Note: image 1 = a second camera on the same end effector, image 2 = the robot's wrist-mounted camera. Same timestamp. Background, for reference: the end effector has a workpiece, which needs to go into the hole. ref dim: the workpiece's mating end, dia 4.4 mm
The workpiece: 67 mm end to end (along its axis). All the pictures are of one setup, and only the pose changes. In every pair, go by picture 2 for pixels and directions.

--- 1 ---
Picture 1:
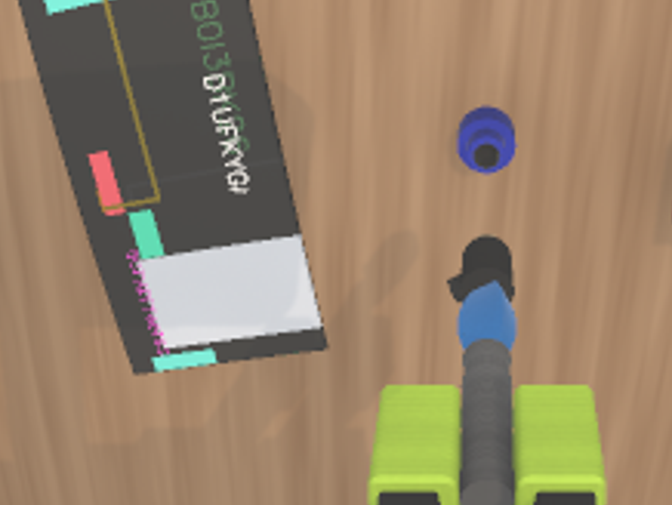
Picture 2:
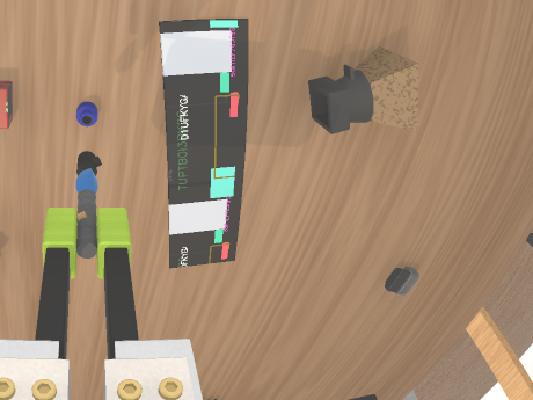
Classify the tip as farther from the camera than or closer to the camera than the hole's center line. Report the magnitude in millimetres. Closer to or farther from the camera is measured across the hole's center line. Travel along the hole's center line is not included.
0.2 mm farther
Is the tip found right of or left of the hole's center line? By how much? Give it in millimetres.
0.0 mm

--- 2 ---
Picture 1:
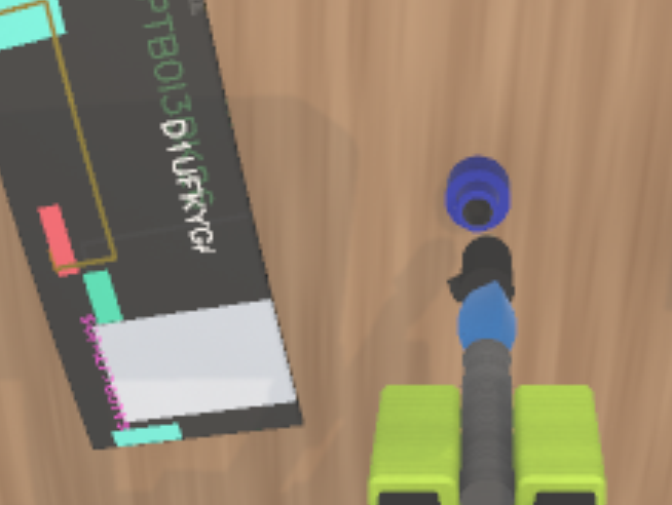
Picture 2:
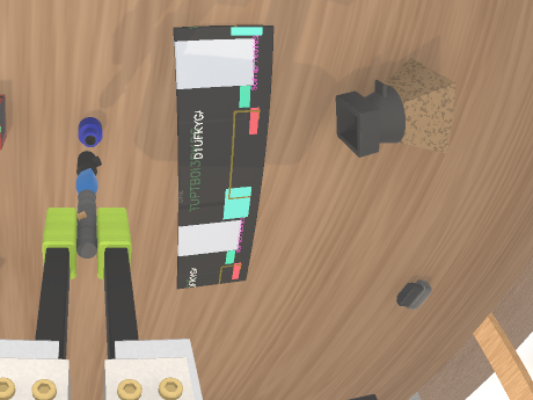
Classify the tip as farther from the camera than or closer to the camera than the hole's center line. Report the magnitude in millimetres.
0.3 mm closer
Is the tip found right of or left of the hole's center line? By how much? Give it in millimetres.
1.7 mm left

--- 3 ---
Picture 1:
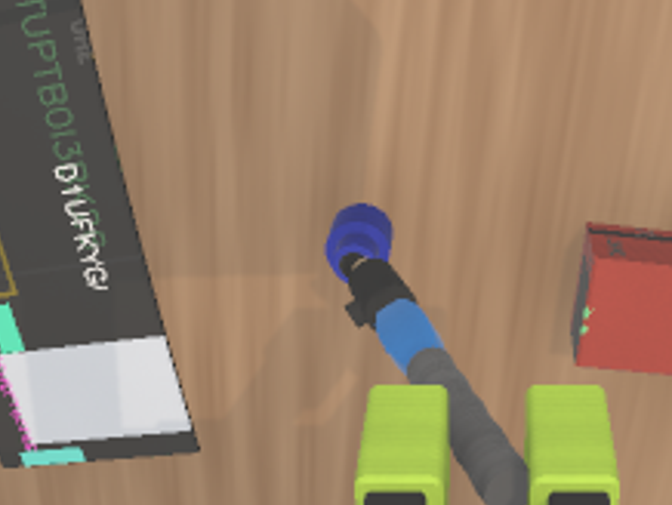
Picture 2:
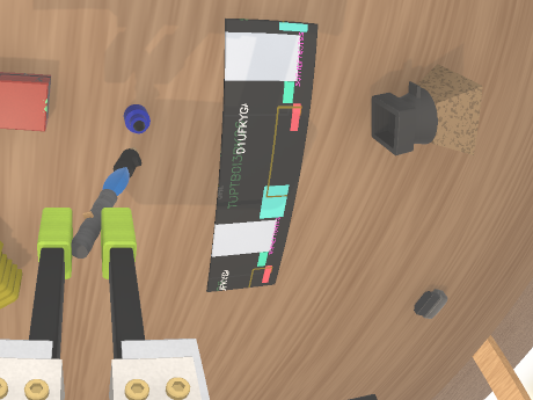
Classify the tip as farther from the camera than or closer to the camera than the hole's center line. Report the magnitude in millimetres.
5.0 mm farther
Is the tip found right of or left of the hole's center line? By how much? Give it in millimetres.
5.5 mm left
